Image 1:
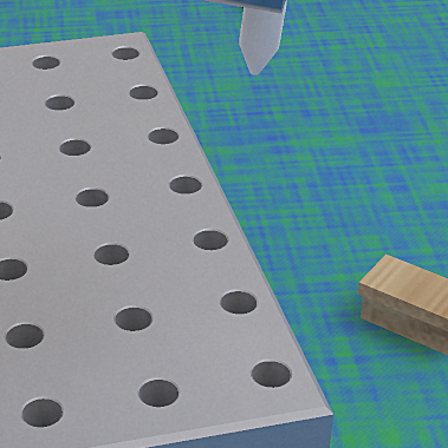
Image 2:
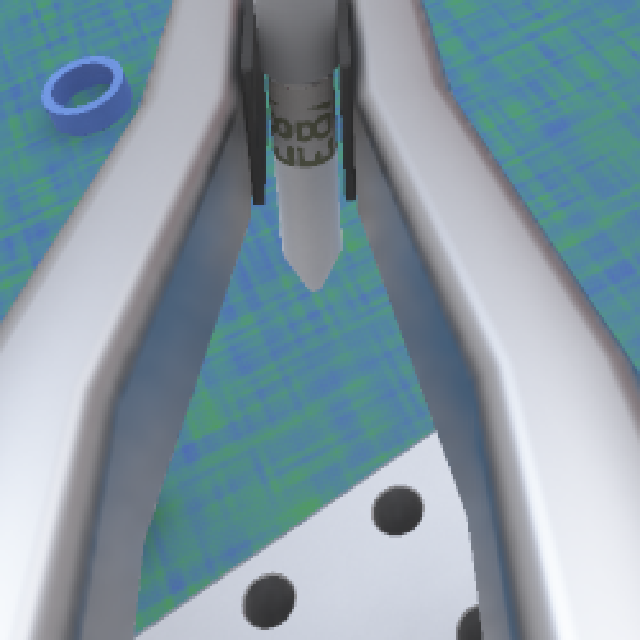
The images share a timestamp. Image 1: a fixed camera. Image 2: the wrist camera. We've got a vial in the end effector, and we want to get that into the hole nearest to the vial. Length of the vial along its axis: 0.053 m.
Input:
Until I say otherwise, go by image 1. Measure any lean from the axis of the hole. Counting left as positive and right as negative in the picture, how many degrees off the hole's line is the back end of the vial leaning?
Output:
-5°
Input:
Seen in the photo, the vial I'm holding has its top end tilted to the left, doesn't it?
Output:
No
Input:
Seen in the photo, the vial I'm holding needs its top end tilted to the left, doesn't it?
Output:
Yes
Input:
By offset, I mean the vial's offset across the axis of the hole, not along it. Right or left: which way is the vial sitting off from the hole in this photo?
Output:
right
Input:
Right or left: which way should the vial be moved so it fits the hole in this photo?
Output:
left
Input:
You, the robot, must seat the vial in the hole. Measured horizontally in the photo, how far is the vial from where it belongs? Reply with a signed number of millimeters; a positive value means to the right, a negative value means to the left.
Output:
+1.1 mm
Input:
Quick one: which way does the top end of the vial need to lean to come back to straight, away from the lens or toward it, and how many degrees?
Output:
Away from the lens, 11°
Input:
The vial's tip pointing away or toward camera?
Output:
away
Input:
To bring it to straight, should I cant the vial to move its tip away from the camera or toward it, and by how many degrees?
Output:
Tip toward the camera, 11°
